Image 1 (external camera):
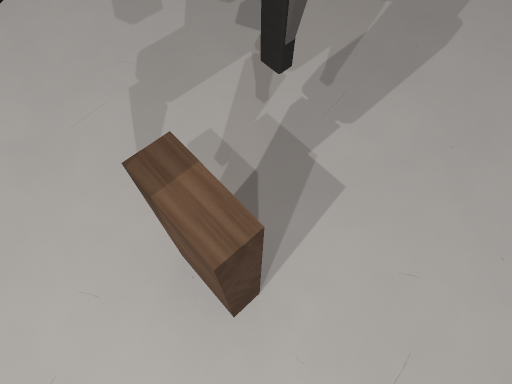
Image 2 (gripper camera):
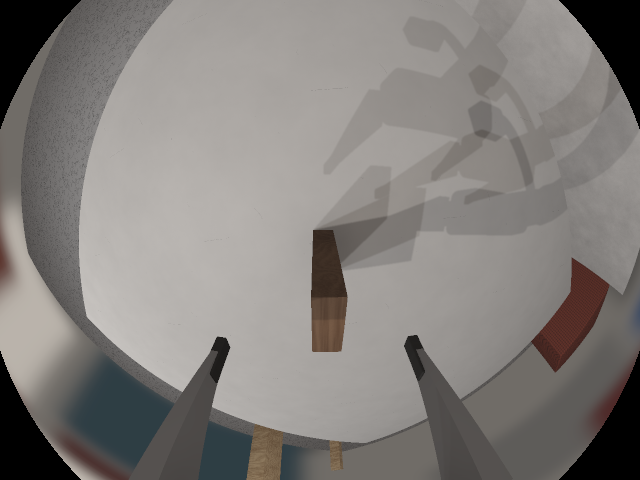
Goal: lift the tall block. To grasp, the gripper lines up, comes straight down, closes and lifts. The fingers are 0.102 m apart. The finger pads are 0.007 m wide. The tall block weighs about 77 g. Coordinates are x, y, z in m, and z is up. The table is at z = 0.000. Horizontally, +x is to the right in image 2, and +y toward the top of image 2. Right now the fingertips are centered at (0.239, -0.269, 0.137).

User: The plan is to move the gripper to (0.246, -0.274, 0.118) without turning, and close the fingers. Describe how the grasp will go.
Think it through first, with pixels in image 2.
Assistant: Open fingertips: (248, 326) and (404, 322)
Their height above the table: 0.118 m
Way in: clear.
Between the pads: nothing. They close 0.003 m short of it.
Answer: The fingers miss it, and close on air.

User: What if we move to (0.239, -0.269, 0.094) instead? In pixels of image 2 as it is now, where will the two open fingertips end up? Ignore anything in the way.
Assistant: (246, 299) and (386, 297)

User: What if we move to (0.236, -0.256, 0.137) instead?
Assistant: (217, 325) and (406, 325)
